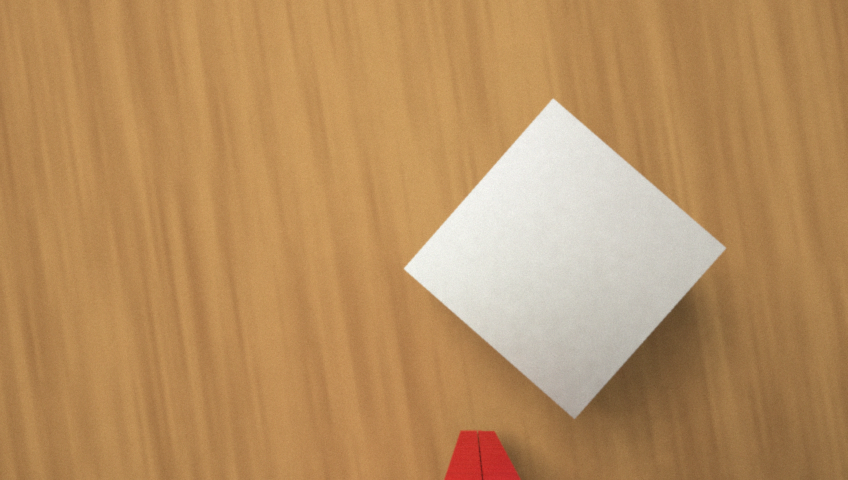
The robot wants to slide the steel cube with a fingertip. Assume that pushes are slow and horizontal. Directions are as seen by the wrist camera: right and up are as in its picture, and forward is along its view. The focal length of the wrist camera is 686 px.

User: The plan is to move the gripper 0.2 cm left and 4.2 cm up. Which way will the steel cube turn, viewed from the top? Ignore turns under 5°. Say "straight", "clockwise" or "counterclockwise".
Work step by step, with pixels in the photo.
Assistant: The push goes from [476, 461] to [468, 248].
In the photo, it goes mostly up.
The center of mass is at [547, 256]. Projected to the push's height, it's at [539, 255].
The push's line passes left of the center of mass.
Pushing up, left of the center of mass, turns it clockwise.
Answer: clockwise
